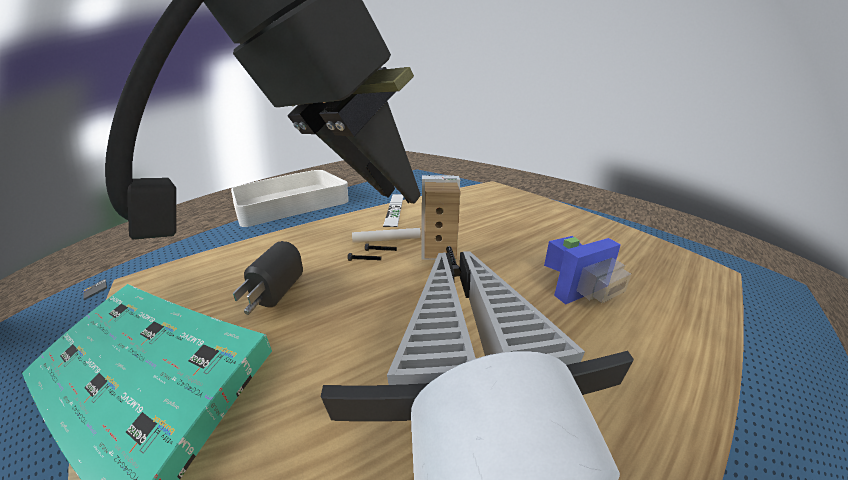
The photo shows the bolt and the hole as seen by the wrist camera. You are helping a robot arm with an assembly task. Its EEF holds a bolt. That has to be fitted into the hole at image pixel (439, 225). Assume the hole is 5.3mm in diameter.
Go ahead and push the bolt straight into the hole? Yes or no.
No. Tilt the bolt's back end 3 deg to the left, pivoting on its leading end. Shift the bolt 4.4 mm to the left and 3.5 mm nearer to the camera. Then slide it straight in.
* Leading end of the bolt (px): (448, 248)
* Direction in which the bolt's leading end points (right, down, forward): [-0.06, -0.43, 0.90]
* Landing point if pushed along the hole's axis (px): (445, 228)
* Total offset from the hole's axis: 5.7 mm
